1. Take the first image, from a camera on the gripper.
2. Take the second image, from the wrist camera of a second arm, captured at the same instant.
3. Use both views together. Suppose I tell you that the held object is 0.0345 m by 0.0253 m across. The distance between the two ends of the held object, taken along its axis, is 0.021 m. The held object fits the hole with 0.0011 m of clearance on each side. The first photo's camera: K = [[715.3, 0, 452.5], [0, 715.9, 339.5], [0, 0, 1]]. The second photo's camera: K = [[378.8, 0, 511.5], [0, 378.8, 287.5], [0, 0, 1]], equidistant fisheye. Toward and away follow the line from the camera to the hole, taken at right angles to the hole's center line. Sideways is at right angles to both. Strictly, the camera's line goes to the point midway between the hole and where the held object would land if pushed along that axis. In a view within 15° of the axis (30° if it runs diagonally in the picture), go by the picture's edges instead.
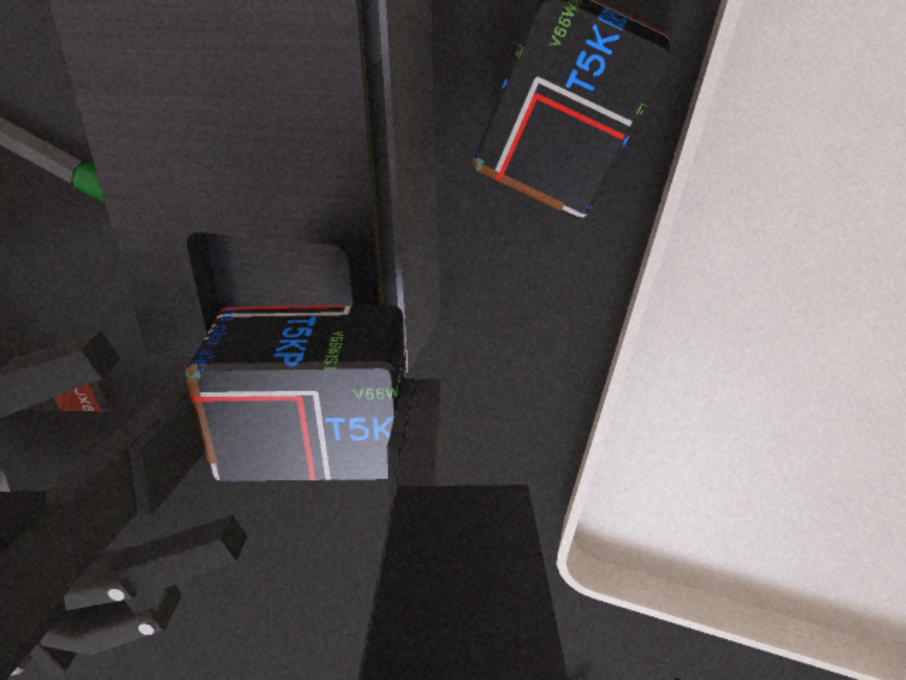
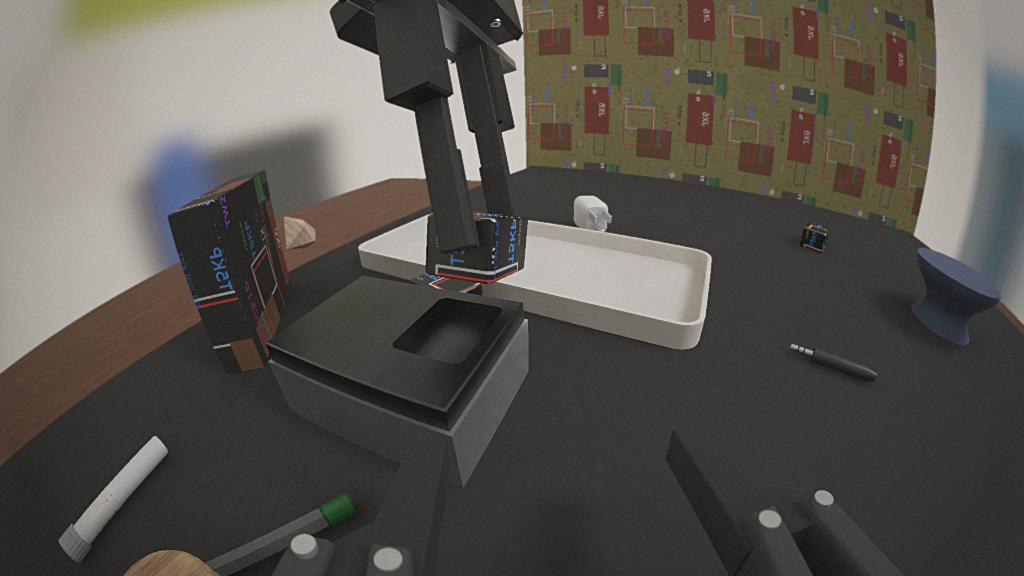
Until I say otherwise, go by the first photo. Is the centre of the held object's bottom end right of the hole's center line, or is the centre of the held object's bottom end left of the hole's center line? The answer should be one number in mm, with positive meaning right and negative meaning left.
15.2
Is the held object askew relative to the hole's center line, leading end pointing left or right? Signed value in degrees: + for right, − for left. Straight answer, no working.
-11.5
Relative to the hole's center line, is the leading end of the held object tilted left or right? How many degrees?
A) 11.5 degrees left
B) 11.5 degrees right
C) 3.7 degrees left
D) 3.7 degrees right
A
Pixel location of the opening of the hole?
(272, 298)
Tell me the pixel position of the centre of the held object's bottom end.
(318, 361)
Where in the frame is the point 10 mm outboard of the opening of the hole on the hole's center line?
(249, 320)
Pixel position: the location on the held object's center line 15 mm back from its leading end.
(304, 407)
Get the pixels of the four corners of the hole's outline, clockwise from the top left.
(183, 230), (346, 246), (358, 363), (208, 343)
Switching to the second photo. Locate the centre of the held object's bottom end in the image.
(477, 271)
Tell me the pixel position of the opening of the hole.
(449, 326)
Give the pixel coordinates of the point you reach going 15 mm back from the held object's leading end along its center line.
(480, 230)
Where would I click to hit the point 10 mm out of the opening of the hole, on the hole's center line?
(446, 301)
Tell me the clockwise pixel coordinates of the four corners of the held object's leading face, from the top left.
(426, 274), (469, 261), (522, 269), (489, 284)
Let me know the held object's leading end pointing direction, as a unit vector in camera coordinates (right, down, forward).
[-0.08, 0.97, 0.23]
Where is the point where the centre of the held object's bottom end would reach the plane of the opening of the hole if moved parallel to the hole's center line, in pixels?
(480, 306)
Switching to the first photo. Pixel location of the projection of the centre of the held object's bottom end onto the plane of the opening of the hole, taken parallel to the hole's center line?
(347, 325)
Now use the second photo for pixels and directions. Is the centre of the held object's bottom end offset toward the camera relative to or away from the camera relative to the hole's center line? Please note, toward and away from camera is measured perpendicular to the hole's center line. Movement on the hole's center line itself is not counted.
away
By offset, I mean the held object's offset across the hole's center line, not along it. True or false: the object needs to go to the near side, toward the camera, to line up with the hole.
True
